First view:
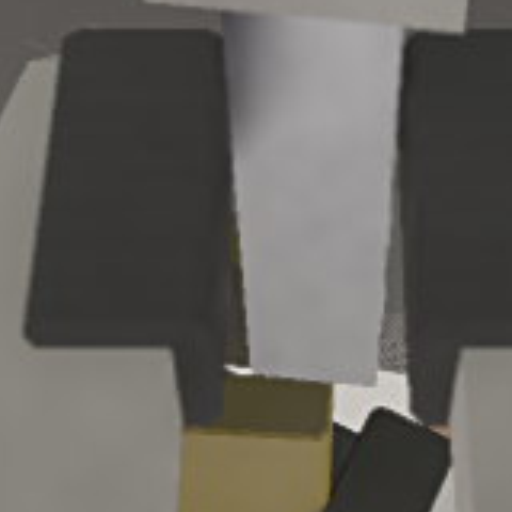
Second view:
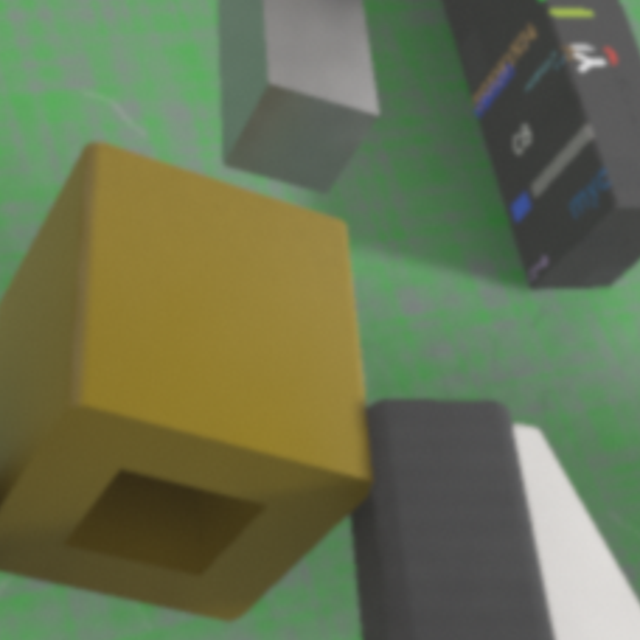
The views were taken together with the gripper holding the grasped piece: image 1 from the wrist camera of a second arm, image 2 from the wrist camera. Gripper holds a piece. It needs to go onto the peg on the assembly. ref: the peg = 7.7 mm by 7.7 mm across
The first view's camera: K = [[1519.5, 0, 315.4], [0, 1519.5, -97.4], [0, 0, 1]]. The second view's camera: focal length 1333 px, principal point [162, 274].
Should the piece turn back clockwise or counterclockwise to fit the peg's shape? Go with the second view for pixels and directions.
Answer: counterclockwise
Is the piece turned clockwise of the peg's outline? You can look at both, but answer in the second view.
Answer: Yes.
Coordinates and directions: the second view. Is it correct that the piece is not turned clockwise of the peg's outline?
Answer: No
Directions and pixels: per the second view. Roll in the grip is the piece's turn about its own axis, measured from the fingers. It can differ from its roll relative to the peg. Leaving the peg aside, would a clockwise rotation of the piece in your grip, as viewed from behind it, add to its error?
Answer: Yes
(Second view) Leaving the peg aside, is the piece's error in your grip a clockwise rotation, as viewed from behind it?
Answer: Yes
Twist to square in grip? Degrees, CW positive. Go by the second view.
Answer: -24°
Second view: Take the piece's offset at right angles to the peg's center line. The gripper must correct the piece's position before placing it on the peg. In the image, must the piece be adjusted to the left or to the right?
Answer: To the right
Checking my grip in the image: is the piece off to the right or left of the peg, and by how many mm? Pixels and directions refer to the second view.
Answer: Left, 8.8 mm
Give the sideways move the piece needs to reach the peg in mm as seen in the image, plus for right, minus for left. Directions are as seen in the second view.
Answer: +8.8 mm
